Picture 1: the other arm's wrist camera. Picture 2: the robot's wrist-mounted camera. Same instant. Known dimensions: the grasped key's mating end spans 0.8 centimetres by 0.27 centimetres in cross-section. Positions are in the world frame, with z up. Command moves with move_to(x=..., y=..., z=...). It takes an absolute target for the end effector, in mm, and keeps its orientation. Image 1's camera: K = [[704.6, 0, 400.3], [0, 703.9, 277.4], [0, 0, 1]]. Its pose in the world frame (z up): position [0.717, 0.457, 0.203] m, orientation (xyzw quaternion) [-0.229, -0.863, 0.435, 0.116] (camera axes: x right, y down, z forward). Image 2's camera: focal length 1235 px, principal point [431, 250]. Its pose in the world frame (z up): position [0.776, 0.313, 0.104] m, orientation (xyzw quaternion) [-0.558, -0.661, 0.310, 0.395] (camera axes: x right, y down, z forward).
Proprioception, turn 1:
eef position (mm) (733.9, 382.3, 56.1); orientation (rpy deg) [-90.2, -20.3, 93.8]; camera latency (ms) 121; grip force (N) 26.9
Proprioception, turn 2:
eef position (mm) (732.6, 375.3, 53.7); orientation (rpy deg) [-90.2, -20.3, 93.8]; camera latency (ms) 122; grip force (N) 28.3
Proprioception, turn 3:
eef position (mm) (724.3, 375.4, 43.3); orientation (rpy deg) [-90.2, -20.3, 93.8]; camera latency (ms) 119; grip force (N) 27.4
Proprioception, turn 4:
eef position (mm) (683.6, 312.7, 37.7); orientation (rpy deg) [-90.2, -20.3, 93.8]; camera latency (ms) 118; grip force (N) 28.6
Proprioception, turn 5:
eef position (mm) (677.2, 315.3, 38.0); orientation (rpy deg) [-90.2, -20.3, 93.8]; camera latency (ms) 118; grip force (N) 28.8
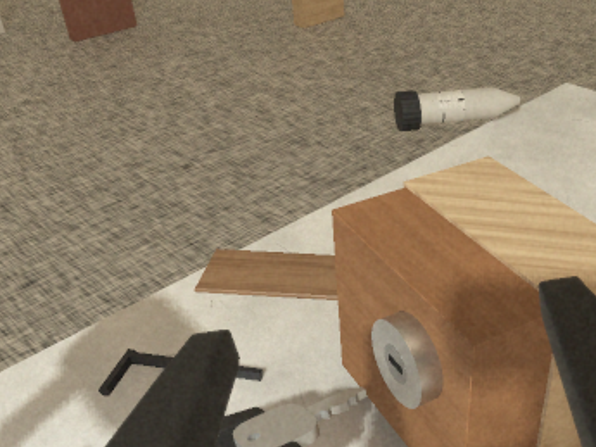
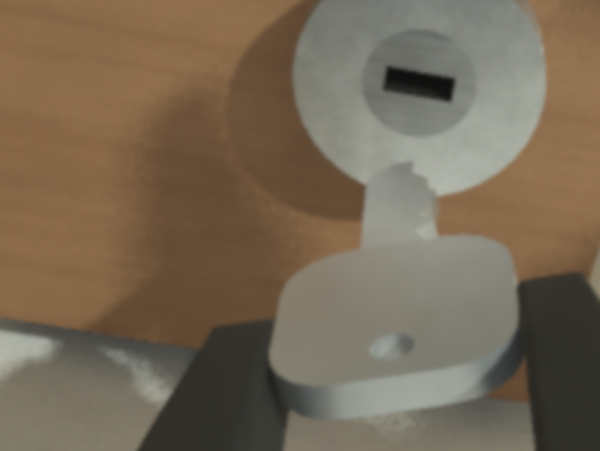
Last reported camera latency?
118 ms
